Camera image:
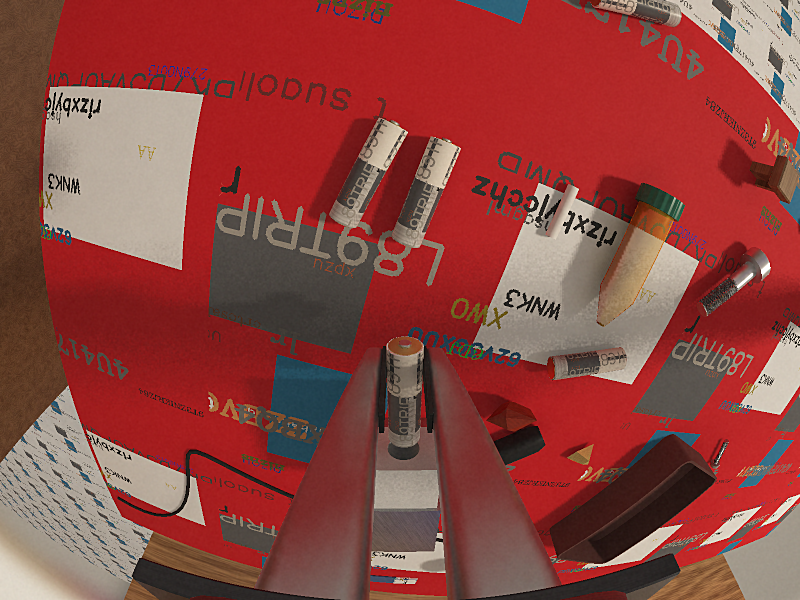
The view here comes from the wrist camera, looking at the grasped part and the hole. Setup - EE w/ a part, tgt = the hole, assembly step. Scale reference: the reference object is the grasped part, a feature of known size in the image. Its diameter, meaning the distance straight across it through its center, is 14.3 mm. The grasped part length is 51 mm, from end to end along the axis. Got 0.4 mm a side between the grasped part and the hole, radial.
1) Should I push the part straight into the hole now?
Yes. It's lined up and straight, so push it straight in.

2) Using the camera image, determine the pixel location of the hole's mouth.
(403, 448)

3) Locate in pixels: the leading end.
(404, 436)

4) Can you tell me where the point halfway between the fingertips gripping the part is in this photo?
(404, 354)

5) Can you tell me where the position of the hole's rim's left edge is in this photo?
(387, 447)

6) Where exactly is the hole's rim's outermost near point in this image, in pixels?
(403, 460)

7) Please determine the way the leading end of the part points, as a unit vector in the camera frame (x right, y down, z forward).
[0.00, 0.90, 0.43]

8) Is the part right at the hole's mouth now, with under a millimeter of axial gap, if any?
No

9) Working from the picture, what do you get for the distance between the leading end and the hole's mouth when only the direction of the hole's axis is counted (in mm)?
7.8 mm

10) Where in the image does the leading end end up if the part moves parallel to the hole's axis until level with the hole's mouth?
(404, 447)
